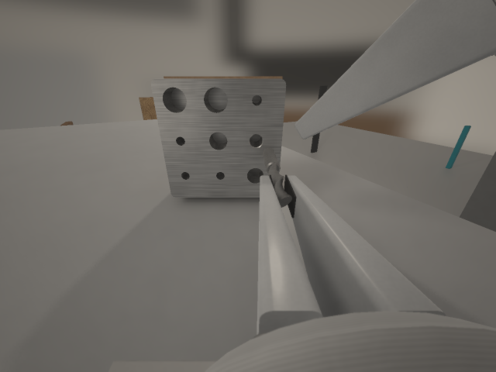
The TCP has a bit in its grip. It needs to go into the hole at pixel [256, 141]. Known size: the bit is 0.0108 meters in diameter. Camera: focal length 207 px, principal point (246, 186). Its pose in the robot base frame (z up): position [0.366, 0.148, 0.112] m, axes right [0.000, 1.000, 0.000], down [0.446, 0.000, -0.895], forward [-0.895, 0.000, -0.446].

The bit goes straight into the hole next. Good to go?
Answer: Not yet. Move the bit 8.2 mm left and 13.5 mm to the near side. Then push it straight in.

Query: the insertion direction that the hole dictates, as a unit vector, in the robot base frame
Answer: [-1.00, 0.00, 0.00]

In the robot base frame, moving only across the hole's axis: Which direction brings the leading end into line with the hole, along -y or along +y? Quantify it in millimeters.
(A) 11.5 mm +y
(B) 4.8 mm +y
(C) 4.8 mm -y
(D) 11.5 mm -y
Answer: D

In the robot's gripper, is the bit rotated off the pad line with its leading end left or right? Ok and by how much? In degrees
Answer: 0°

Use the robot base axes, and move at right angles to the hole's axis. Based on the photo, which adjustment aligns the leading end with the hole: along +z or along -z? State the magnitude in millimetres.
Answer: 10.8 mm +z

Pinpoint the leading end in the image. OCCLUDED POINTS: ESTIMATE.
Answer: (268, 152)

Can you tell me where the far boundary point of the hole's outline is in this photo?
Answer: (257, 147)

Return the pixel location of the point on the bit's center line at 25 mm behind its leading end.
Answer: (271, 162)

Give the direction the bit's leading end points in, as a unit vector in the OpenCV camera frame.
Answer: [0.00, -0.46, 0.89]

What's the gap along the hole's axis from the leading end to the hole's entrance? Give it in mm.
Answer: Hard to tell when looking along the axis: roughly 0 to 13 mm. A look from the side would settle it.

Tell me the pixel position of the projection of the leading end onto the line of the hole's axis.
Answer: (256, 141)

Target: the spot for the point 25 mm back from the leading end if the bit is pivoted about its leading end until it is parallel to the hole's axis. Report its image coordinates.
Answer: (271, 162)

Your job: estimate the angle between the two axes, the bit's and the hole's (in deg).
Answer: 1
